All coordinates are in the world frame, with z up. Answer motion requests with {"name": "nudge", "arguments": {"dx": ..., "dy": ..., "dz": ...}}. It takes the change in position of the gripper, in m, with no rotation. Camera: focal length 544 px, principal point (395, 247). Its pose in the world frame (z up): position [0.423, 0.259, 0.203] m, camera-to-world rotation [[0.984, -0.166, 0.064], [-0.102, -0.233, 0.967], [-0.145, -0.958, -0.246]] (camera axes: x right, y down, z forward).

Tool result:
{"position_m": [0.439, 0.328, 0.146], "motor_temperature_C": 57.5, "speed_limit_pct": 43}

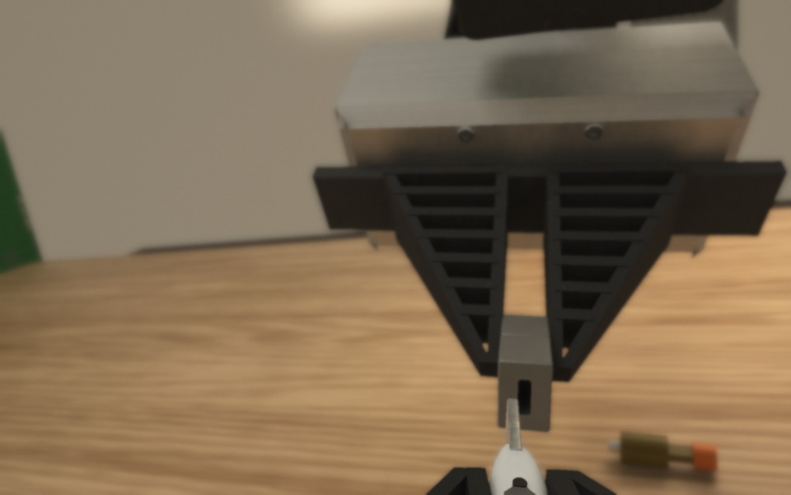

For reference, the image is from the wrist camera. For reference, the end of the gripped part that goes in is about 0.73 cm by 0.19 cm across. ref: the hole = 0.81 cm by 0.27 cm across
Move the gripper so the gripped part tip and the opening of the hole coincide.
{"name": "nudge", "arguments": {"dx": 0.005, "dy": 0.010, "dz": -0.003}}

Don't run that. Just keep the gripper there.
{"name": "nudge", "arguments": {"dx": 0.000, "dy": 0.000, "dz": 0.000}}
